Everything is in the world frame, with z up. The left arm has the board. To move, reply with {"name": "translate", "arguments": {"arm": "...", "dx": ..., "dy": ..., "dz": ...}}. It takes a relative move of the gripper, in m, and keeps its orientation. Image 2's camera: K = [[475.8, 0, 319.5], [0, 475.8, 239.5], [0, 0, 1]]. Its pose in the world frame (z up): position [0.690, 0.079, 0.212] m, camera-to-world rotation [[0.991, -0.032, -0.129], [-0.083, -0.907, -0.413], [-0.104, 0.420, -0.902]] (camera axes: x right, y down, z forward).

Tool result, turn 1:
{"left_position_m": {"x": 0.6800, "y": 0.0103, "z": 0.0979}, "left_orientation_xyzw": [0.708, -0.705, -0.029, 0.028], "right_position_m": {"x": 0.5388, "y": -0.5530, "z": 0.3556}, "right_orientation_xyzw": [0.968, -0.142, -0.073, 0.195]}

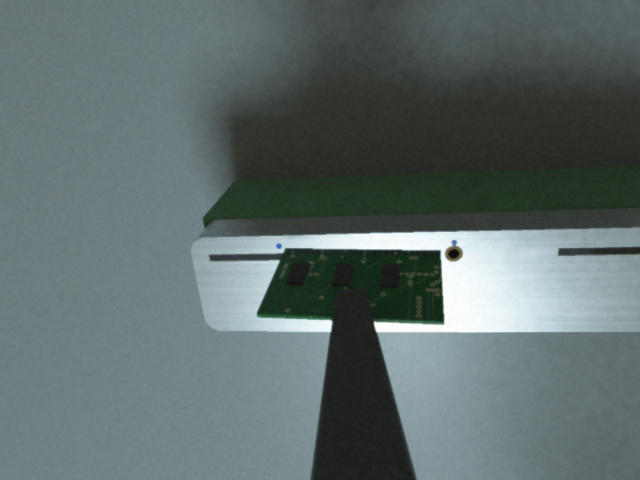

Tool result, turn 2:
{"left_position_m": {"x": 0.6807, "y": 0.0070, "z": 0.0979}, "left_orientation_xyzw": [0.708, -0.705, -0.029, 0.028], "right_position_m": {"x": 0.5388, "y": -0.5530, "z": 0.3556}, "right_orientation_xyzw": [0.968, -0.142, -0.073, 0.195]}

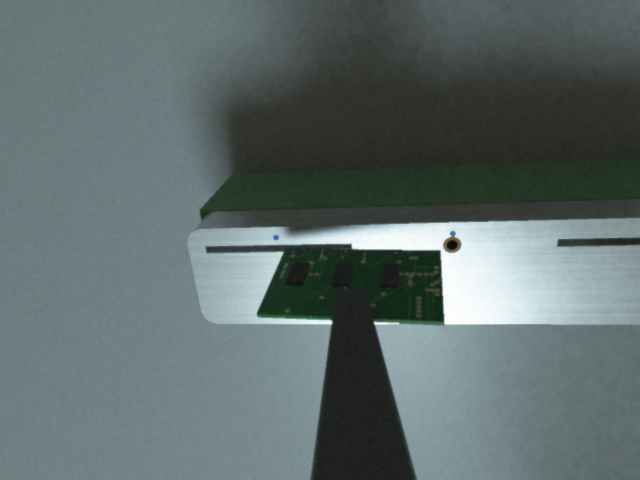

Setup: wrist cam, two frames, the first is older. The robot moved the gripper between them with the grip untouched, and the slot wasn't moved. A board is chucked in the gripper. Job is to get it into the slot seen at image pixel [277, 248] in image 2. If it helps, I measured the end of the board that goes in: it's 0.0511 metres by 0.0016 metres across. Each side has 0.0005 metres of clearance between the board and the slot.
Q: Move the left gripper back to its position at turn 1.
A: {"name": "translate", "arguments": {"arm": "left", "dx": -0.0007, "dy": 0.0033, "dz": 0.0000}}
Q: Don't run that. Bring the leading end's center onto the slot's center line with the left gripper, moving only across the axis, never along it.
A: {"name": "translate", "arguments": {"arm": "left", "dx": -0.0294, "dy": -0.0016, "dz": 0.0000}}
